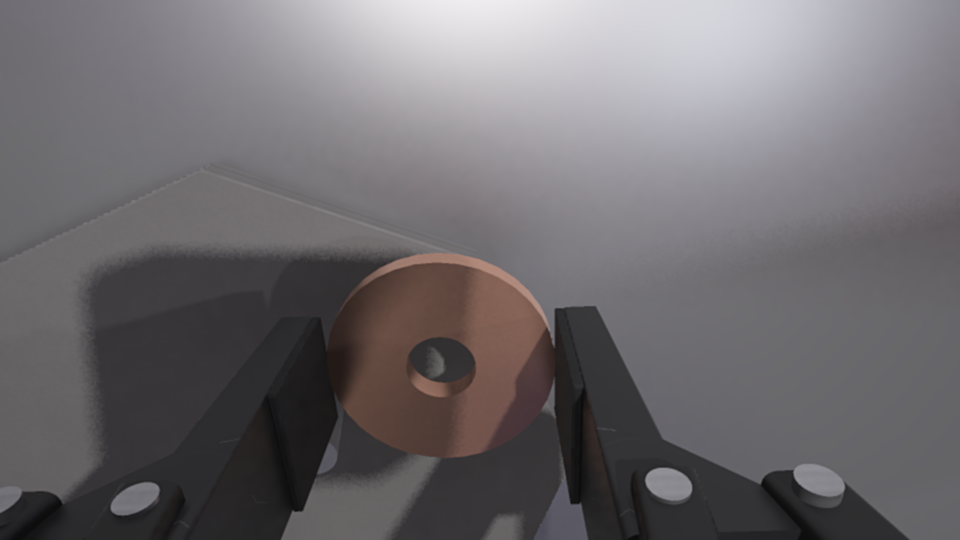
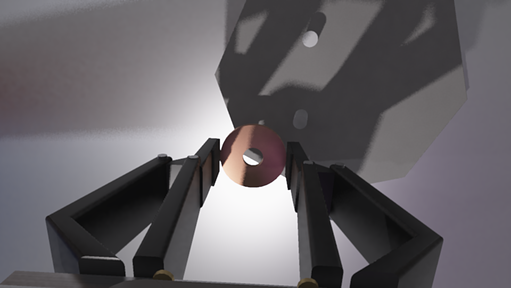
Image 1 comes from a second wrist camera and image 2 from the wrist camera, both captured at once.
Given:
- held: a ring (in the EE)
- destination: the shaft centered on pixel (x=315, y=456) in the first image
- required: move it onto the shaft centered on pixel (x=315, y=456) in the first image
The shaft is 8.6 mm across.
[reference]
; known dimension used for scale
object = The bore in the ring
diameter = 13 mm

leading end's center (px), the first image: (442, 354)
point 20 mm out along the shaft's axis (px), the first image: (301, 528)
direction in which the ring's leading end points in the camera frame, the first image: [0.01, -0.40, 0.92]
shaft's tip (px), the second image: (299, 122)
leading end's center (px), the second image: (253, 155)
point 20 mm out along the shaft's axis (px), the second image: (297, 132)
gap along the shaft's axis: 5.2 mm
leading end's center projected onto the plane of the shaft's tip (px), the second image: (254, 152)
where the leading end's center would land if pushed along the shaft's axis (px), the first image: (440, 342)

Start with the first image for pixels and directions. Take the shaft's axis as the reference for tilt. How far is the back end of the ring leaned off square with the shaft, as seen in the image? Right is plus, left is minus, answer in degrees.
-8°

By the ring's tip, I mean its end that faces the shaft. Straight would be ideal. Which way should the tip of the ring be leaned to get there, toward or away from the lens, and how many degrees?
Away from the lens, 5°

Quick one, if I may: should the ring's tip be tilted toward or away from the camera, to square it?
Away

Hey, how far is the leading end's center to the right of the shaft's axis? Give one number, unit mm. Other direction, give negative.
24.1

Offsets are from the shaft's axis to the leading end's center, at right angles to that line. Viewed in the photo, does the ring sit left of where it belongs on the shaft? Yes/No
No

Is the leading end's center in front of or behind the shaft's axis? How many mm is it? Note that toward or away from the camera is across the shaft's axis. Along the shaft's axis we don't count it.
in front, 27.0 mm

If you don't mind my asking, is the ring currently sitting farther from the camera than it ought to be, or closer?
closer

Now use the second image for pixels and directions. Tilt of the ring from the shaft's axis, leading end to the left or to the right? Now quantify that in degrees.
left, 8°

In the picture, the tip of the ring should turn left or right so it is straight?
right
